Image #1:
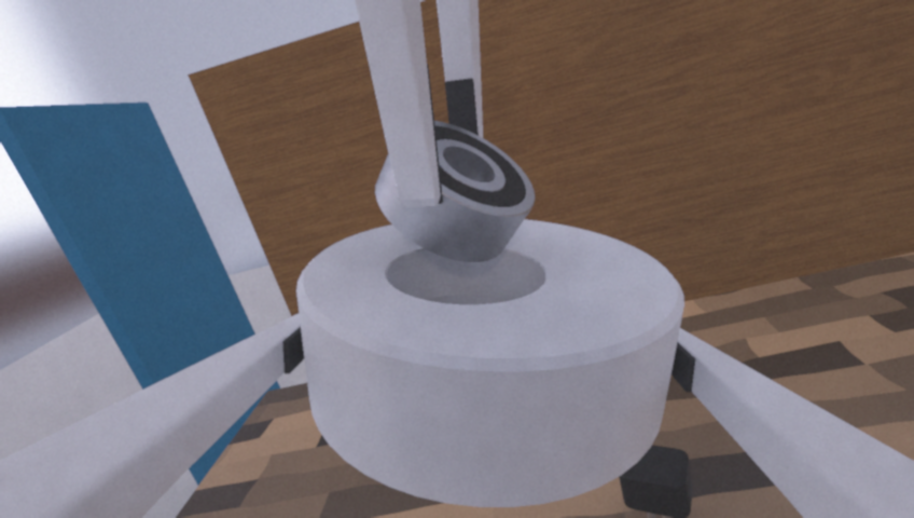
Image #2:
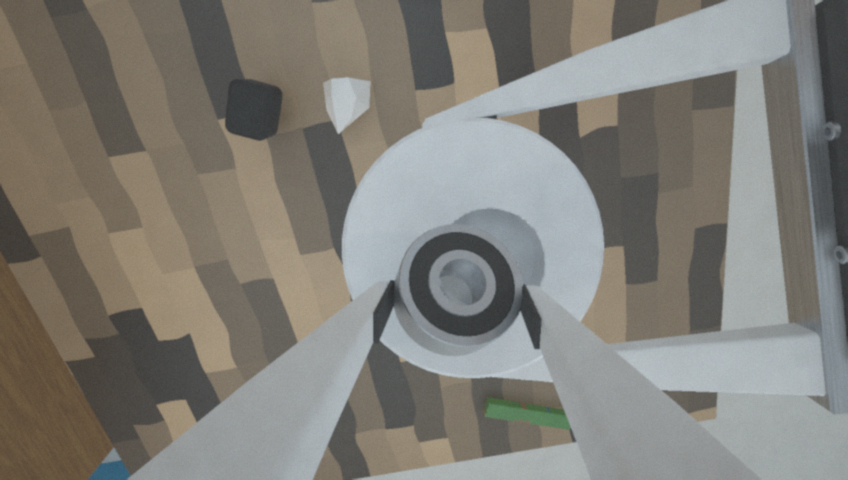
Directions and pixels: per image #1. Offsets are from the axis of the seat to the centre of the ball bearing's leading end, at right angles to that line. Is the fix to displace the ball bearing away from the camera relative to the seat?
No

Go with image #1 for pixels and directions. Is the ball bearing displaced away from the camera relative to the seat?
Yes

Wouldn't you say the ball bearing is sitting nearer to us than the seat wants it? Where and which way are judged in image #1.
No

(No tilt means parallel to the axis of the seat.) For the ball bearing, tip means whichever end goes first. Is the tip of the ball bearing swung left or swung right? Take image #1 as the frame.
It's swung left.

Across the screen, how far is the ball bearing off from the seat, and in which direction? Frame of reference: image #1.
5 mm to the left

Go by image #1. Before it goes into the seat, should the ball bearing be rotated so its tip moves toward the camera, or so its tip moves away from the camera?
It should be rotated so its tip moves toward the camera.

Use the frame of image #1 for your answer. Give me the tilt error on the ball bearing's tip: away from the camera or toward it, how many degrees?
Away from the camera, 20°
